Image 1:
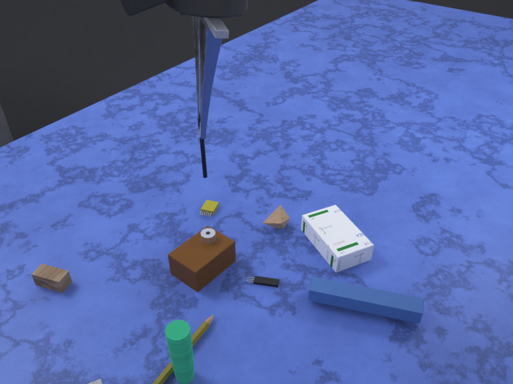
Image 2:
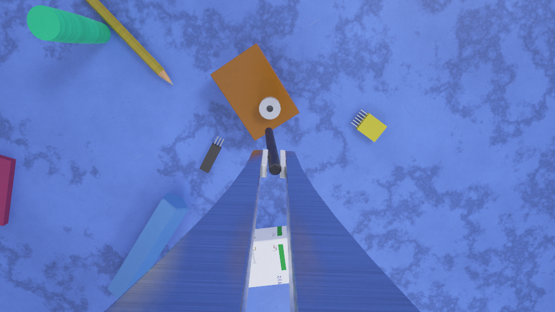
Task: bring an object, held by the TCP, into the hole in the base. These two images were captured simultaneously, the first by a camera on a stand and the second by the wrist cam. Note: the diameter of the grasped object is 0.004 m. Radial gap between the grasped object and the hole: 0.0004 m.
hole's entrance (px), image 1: [208, 233]
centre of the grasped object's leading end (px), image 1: [205, 177]
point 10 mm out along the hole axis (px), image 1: [207, 225]
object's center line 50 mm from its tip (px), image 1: [201, 130]
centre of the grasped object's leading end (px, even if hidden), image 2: [268, 131]
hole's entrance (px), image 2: [269, 108]
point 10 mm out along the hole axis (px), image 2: [269, 110]
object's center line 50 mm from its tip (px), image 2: [273, 158]
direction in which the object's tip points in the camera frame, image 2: [-0.06, -0.27, 0.96]
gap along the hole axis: 70 mm
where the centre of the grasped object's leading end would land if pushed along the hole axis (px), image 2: [271, 111]
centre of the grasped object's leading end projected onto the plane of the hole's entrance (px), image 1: [209, 231]

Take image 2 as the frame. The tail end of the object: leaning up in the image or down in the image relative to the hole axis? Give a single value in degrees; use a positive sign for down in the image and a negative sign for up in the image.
0

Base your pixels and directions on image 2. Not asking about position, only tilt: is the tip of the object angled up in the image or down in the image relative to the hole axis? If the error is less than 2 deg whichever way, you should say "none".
none

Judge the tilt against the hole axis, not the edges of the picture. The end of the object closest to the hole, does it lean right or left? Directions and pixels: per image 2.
It leans left.
